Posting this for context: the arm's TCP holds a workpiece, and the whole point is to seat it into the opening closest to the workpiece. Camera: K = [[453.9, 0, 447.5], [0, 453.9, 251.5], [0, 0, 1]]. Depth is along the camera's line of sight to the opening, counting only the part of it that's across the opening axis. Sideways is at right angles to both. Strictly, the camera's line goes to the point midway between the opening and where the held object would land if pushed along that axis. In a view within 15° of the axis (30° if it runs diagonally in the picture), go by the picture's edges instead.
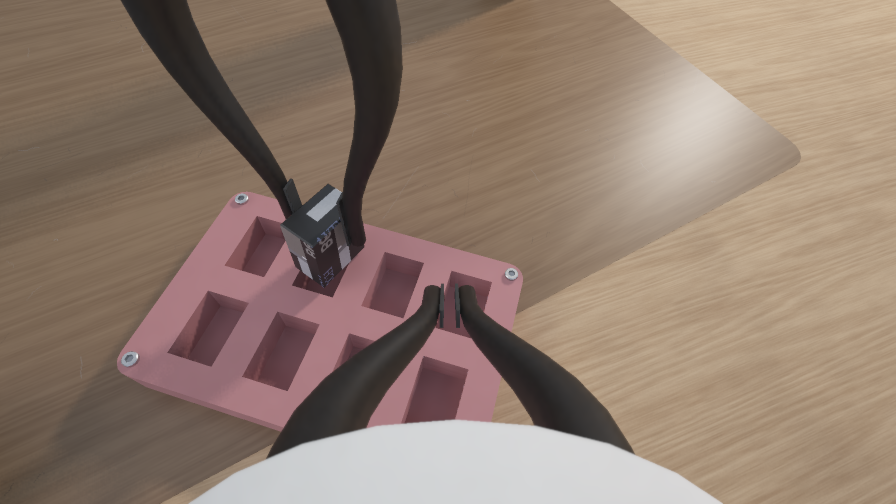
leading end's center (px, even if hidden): x=330, y=257
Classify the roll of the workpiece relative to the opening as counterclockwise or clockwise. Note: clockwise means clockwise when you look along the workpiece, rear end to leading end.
clockwise
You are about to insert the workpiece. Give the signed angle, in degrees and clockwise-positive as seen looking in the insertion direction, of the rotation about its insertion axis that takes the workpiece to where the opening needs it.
-19°
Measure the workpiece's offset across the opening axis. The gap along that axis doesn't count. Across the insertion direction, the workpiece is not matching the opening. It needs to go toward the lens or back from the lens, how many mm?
Toward the lens, 1.2 mm.
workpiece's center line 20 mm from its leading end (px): x=324, y=230
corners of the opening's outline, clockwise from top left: x=319, y=233, x=358, y=244, x=332, y=297, x=291, y=285
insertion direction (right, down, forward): [-0.06, 0.53, 0.84]
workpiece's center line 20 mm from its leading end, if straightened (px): x=322, y=230
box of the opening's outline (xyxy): [291, 233, 358, 297]
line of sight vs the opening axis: 32°
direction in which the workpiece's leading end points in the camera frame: [-0.10, 0.52, 0.85]
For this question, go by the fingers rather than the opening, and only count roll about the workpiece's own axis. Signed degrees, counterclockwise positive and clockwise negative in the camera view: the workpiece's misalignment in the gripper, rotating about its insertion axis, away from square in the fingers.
-19°
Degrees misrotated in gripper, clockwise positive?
+19°
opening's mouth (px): x=326, y=264
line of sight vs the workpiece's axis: 32°
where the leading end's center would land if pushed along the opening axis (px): x=331, y=260
